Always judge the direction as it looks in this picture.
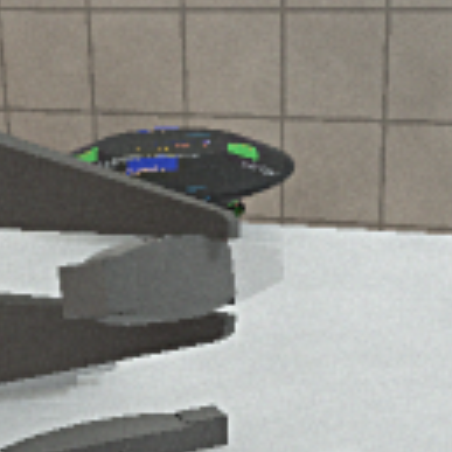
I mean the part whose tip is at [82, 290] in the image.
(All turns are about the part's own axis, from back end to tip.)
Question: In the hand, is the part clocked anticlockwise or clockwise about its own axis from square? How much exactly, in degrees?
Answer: 10 degrees anticlockwise
